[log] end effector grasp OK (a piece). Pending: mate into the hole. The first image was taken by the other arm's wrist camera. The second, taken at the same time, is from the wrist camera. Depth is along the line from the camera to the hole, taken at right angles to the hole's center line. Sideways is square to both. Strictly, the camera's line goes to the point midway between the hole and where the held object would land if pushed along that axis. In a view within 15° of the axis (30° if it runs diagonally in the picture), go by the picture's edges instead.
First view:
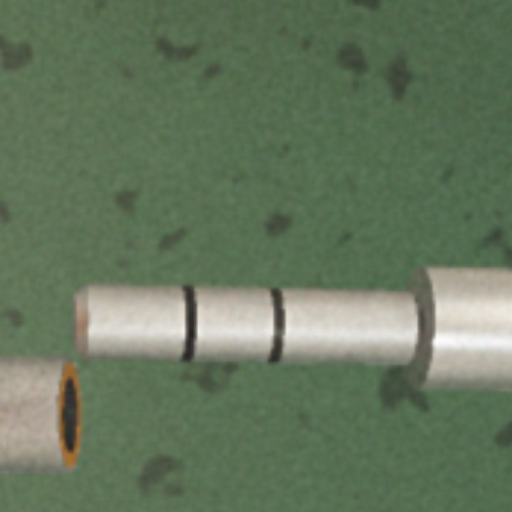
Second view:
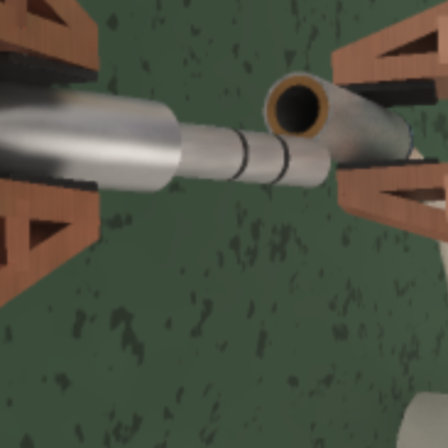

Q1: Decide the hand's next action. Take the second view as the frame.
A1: Swing the piece's rear end 8 degrees up in the image and 15 degrees towards the camera, pivoting on its tip. Move the piece 0.6 cm up in the image and 0.6 cm away from the camera. Then guide it straight in.

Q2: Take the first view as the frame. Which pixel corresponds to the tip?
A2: [74, 321]

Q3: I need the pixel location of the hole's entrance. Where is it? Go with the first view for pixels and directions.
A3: [69, 415]

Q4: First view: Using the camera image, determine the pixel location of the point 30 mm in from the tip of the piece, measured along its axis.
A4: [417, 328]

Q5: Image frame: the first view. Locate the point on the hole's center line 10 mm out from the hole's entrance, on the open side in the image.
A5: [185, 415]

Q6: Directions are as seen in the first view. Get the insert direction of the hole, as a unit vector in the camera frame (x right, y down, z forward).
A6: [-0.99, -0.02, 0.12]

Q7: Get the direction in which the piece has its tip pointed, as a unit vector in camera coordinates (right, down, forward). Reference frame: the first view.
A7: [-0.98, 0.01, -0.18]

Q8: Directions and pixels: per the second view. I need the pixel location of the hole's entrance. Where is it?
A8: [297, 109]

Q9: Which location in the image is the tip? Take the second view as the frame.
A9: [316, 163]

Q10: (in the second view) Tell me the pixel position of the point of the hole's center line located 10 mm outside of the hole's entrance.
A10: [265, 97]

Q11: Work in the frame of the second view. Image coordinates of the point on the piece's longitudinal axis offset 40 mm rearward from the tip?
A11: [82, 139]

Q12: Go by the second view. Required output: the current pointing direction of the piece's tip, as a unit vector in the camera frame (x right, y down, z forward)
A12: [0.62, -0.02, 0.79]

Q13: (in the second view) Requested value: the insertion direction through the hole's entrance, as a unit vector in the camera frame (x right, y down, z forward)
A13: [0.36, 0.02, 0.93]

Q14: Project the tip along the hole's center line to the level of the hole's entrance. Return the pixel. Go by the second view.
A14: [318, 164]

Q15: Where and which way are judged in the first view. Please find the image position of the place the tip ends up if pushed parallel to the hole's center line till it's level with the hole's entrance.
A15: [64, 321]
